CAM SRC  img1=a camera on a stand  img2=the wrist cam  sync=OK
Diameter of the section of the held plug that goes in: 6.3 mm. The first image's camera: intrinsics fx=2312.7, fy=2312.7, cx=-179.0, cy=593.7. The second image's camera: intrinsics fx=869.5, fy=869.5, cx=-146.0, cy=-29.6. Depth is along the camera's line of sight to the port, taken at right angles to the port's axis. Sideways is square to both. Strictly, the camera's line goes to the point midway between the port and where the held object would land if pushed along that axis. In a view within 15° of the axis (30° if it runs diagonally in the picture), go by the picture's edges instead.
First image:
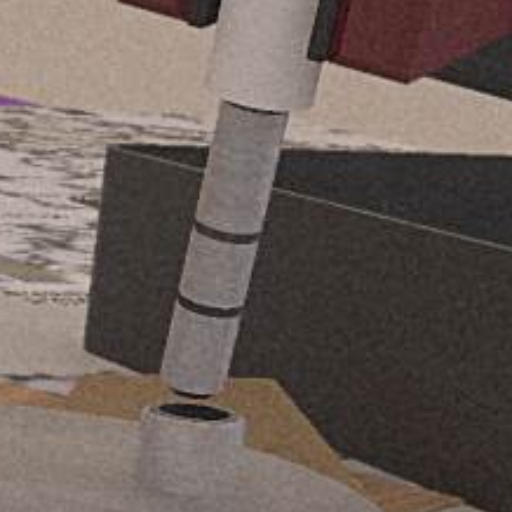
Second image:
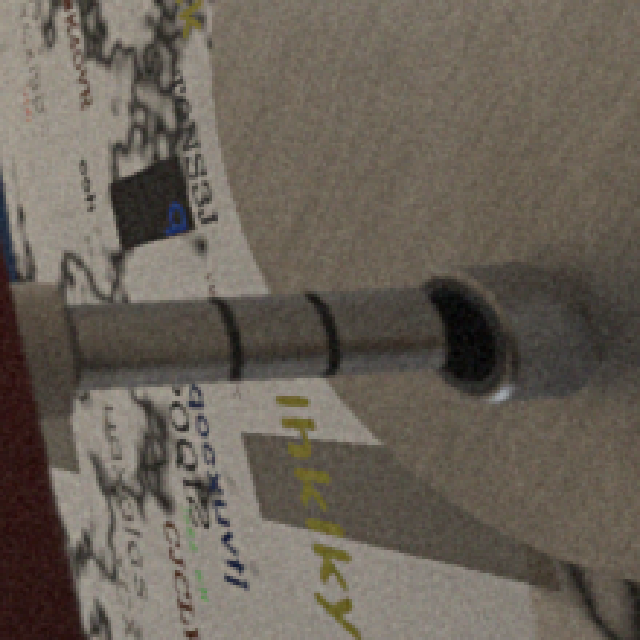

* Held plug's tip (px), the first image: [189, 389]
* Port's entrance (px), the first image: [194, 412]
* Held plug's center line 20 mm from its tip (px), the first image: [234, 196]
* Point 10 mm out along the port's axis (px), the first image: [207, 311]
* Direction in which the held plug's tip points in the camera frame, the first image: [-0.13, 0.87, 0.48]
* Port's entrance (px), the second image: [456, 334]
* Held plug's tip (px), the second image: [431, 327]
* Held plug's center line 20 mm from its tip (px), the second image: [183, 341]
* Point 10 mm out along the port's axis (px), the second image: [348, 345]
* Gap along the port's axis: 2 mm
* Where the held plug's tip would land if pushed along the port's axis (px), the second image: [455, 325]
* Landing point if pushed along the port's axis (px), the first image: [187, 411]

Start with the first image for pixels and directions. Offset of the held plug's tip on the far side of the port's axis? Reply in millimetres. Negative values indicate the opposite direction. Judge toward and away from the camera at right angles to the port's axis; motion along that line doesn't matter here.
0

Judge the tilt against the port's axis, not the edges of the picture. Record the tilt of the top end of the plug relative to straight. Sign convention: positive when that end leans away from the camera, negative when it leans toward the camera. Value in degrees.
-11°

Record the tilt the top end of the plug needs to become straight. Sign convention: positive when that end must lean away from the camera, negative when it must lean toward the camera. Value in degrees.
11°

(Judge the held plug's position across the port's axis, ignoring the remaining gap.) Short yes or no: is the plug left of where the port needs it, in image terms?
Yes

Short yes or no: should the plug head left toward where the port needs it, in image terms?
No

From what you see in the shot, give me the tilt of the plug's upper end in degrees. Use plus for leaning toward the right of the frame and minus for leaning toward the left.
5°

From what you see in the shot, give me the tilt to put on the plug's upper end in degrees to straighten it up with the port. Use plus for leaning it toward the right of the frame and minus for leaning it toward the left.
-5°

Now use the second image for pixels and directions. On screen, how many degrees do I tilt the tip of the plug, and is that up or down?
2°, up

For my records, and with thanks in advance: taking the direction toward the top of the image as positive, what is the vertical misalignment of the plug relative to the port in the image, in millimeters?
+1 mm
